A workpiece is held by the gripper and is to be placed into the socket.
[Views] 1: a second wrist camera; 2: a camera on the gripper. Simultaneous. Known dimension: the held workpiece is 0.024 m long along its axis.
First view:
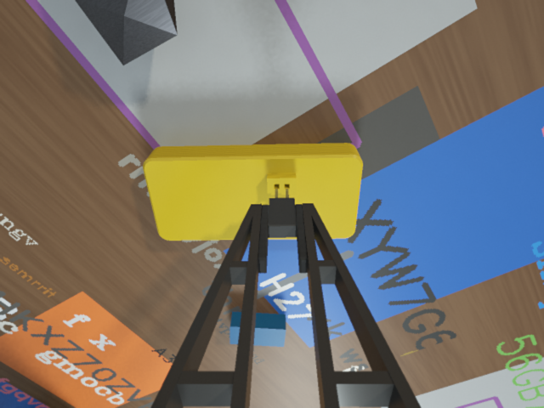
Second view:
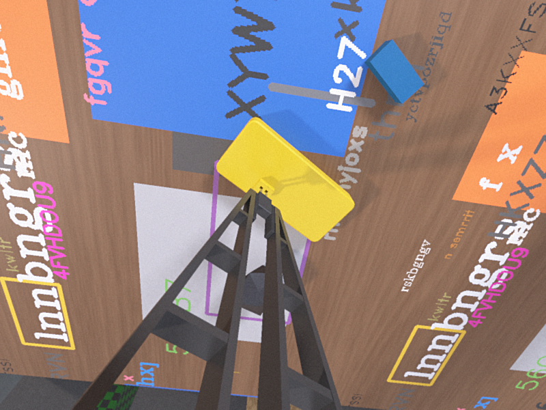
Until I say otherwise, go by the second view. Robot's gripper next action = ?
It's lined up and straight, so guide it straight in.
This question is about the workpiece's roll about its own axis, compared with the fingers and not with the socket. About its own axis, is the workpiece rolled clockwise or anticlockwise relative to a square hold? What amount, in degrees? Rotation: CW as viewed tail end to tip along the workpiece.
0°
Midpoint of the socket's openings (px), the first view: (281, 186)
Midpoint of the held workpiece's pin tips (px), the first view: (281, 190)
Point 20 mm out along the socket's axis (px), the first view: (282, 218)
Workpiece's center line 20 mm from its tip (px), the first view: (282, 223)
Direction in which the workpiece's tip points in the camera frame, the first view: [0.02, -0.52, 0.85]
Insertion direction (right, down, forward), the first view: [0.02, -0.52, 0.85]
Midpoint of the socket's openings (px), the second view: (263, 190)
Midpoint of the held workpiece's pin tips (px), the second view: (263, 191)
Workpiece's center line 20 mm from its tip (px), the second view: (262, 208)
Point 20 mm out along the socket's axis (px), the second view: (262, 205)
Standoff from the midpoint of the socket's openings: 2.5 mm
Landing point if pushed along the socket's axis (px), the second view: (263, 190)
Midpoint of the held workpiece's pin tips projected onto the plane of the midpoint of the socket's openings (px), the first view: (281, 186)
